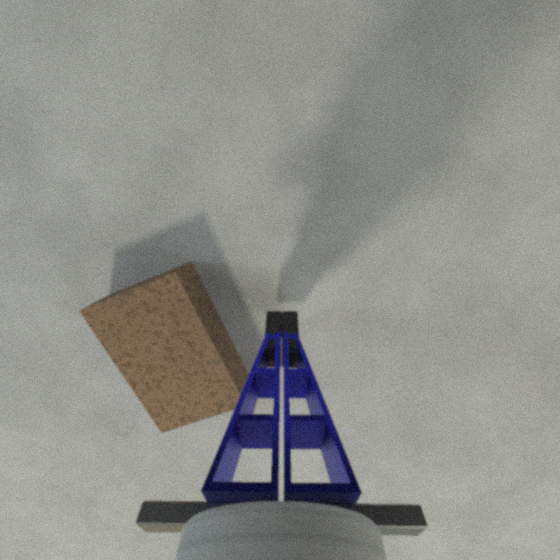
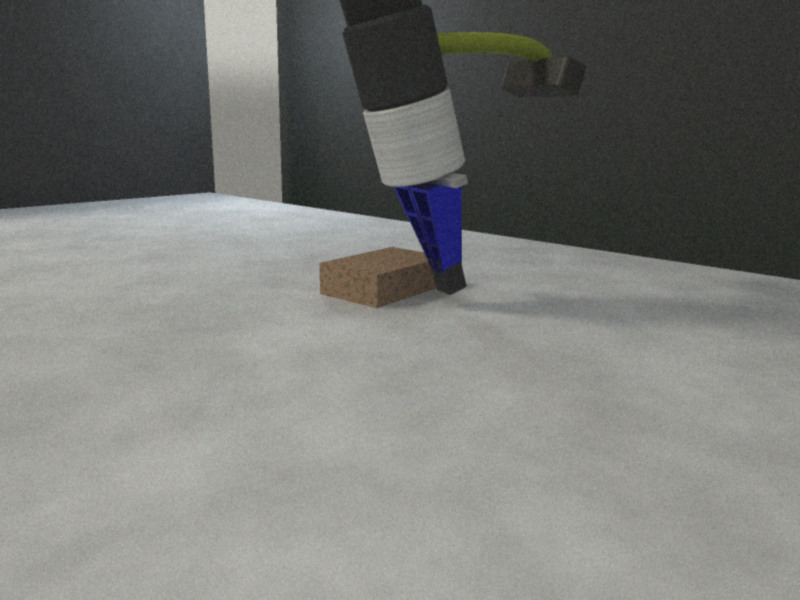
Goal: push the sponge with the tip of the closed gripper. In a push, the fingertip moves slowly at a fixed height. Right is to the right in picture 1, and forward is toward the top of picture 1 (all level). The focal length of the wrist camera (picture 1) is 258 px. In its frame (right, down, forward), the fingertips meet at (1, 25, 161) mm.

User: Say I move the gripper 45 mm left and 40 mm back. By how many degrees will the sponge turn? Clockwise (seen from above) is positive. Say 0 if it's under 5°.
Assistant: 25
